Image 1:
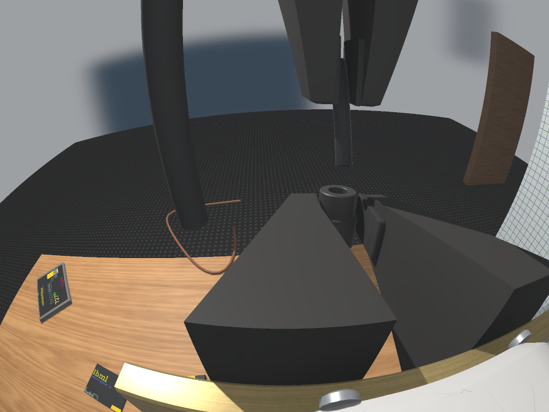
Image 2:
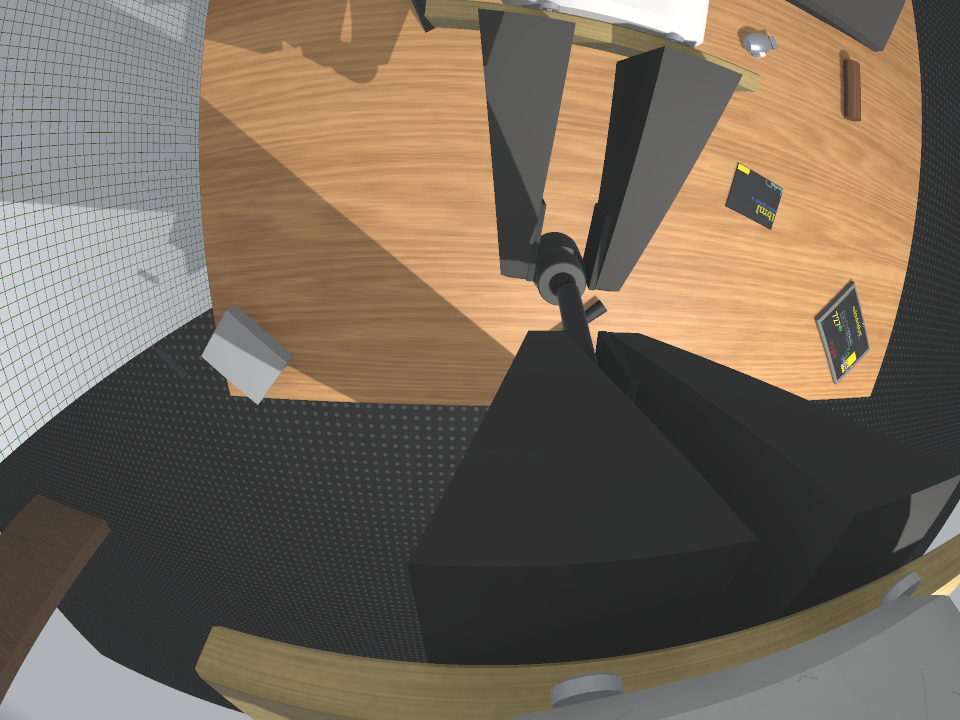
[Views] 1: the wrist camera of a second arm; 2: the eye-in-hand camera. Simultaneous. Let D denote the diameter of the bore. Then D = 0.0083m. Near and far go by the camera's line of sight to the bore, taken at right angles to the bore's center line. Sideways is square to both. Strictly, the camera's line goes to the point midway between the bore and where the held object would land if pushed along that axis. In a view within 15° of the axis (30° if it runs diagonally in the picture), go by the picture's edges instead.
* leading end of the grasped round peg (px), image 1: (343, 166)
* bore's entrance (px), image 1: (338, 190)
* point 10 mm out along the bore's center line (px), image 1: (340, 166)
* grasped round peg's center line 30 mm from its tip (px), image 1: (340, 89)
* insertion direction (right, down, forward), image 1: [-0.01, 0.93, 0.37]
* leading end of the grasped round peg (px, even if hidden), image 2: (567, 291)
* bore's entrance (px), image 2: (562, 284)
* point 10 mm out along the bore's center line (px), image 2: (566, 300)
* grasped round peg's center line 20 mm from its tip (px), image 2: (578, 340)
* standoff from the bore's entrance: 10.8 mm
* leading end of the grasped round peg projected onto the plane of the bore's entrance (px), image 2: (562, 275)
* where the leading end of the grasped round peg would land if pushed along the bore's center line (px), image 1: (341, 192)
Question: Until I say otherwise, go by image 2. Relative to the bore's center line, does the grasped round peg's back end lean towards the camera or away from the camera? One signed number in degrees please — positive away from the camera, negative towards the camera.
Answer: 11
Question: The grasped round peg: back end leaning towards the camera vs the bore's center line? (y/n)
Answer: no
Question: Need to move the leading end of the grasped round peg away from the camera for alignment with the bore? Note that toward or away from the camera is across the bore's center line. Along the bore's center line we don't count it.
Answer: yes
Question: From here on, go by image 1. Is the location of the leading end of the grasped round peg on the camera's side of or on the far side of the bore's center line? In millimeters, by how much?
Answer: camera's side, 3.1 mm
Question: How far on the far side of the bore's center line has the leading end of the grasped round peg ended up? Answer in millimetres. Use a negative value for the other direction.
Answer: -3.1
